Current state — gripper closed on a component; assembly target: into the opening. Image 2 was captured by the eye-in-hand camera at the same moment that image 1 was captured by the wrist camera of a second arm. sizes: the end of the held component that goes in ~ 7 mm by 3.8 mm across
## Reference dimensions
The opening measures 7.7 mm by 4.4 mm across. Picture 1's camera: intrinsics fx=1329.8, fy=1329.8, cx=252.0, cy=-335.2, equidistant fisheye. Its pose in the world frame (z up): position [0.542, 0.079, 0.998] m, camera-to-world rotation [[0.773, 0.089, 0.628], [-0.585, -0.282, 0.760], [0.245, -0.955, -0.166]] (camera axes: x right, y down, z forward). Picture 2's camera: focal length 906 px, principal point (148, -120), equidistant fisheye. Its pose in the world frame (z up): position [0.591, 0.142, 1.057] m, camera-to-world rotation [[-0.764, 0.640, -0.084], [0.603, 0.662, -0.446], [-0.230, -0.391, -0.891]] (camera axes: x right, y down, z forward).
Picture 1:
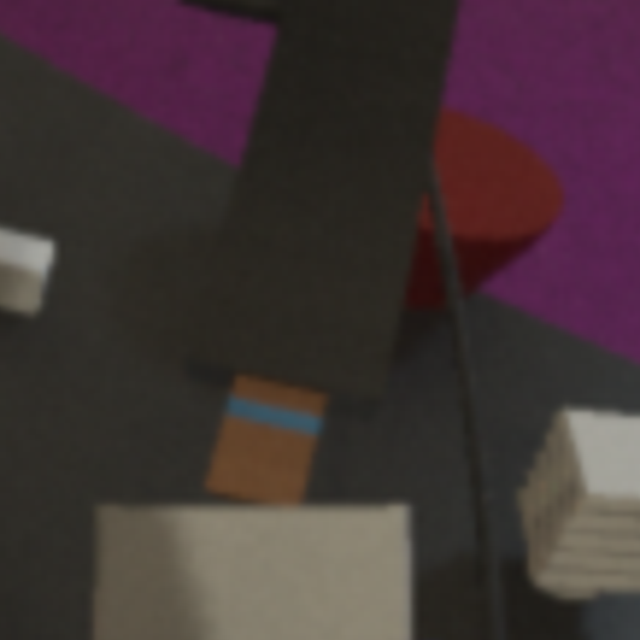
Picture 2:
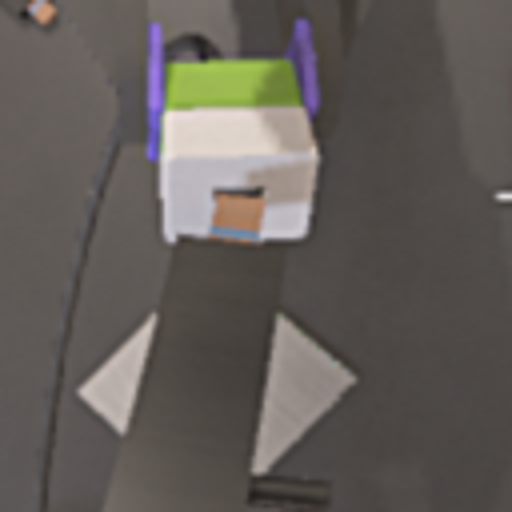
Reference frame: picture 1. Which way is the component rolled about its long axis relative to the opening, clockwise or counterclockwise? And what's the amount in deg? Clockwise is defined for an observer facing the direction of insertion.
Hard to tell from this view: somewhere between 22.0 degrees clockwise and 7.0 degrees counterclockwise. I'd look again from closer, or from another side.
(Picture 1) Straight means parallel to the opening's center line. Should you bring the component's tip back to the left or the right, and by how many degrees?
The right, 13.7°
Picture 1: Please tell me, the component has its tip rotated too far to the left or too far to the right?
Too far to the left.
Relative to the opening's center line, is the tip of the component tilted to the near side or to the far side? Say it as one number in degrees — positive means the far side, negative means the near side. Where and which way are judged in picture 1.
-5.7
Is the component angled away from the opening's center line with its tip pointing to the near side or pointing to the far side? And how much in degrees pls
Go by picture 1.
near side, 5.7 degrees
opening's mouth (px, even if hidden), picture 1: (253, 514)
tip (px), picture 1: (250, 503)
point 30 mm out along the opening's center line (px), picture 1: (253, 149)
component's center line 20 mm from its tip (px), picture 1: (310, 268)
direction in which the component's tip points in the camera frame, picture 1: [-0.24, 0.69, -0.69]
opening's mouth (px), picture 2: (239, 200)
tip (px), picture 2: (241, 204)
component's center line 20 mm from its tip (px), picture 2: (218, 318)
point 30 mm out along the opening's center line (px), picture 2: (263, 368)
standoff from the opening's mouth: 1 mm
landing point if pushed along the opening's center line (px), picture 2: (240, 200)
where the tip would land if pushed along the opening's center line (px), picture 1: (250, 514)
